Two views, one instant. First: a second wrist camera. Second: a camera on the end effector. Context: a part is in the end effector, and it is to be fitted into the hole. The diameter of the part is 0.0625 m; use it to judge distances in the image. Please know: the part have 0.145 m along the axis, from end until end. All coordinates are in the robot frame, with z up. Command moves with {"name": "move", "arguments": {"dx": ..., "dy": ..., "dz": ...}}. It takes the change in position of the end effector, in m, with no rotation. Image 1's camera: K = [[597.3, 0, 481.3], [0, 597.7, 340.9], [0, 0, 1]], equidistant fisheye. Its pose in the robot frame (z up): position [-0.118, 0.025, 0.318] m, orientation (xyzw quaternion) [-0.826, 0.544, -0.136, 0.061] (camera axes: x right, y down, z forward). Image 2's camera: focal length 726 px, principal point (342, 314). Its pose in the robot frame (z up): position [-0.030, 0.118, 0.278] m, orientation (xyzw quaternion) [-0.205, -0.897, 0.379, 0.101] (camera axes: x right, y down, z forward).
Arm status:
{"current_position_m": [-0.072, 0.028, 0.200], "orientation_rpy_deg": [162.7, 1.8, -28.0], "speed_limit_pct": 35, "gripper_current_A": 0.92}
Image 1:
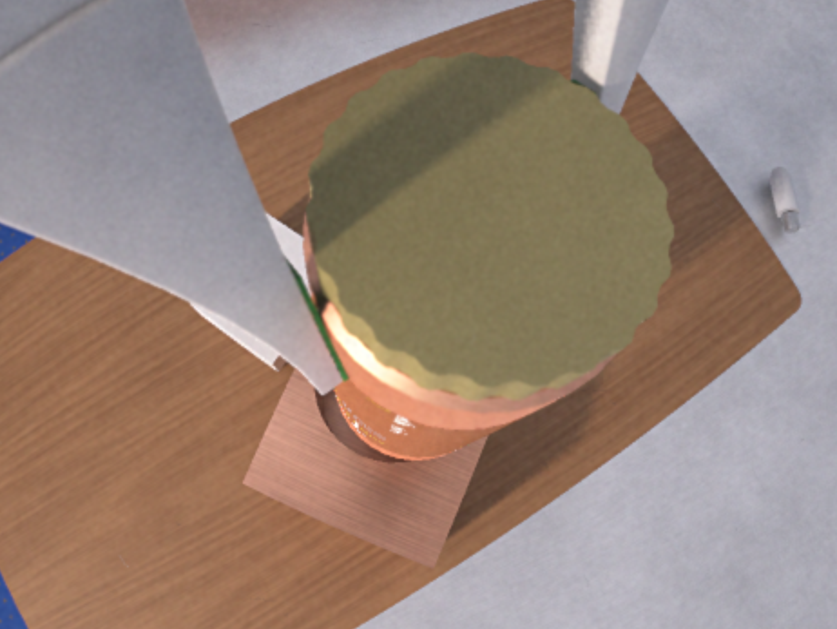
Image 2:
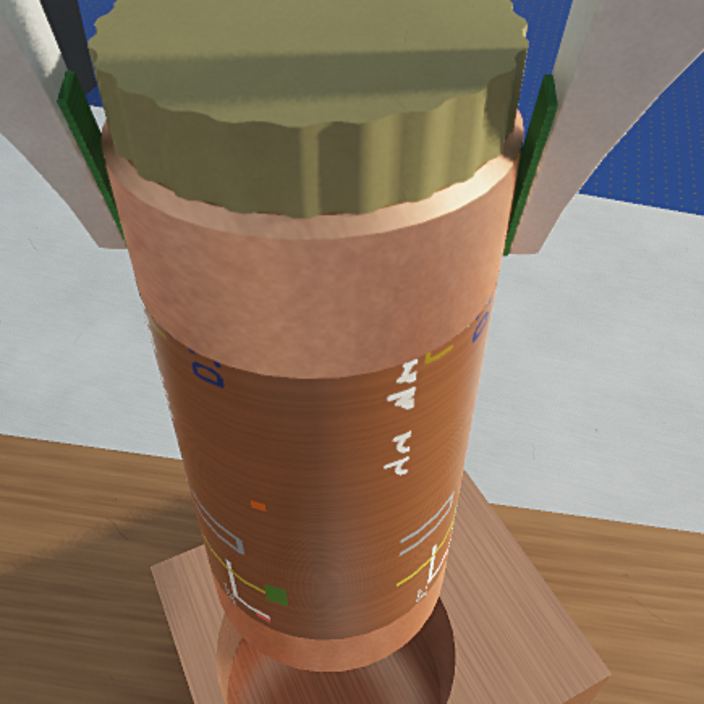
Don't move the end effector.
{"name": "move", "arguments": {"dx": 0.000, "dy": 0.000, "dz": 0.000}}
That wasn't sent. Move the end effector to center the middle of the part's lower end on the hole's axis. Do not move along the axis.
{"name": "move", "arguments": {"dx": 0.002, "dy": 0.009, "dz": 0.000}}
